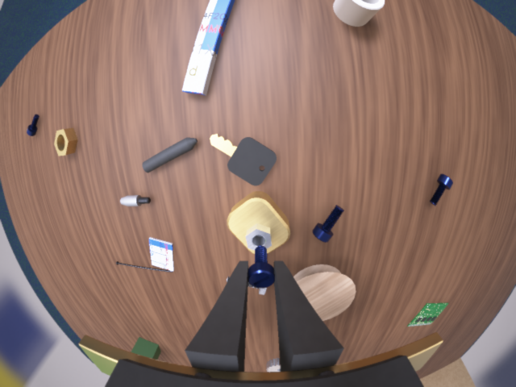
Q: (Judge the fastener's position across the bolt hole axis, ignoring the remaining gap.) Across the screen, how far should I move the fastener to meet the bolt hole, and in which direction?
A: 2.0 mm to the left
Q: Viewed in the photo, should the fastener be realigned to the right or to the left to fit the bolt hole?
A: Left
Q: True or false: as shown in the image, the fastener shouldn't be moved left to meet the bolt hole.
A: False
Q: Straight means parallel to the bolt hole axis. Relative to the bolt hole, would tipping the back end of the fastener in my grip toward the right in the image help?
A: No
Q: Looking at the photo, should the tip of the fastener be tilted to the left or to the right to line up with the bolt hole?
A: To the right.
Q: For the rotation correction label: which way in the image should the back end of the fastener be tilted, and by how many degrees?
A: Left, 4°
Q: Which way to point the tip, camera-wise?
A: Away from the camera.
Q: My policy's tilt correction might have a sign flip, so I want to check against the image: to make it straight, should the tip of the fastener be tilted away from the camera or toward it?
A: The tip should be tilted away from the camera.
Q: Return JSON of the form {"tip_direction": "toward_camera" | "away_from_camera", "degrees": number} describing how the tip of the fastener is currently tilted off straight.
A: {"tip_direction": "toward_camera", "degrees": 6}
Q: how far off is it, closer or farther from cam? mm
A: farther, 3.9 mm
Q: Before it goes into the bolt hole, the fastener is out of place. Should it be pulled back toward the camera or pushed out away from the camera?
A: Pulled back
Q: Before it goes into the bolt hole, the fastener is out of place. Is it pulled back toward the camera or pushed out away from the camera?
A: Pushed out
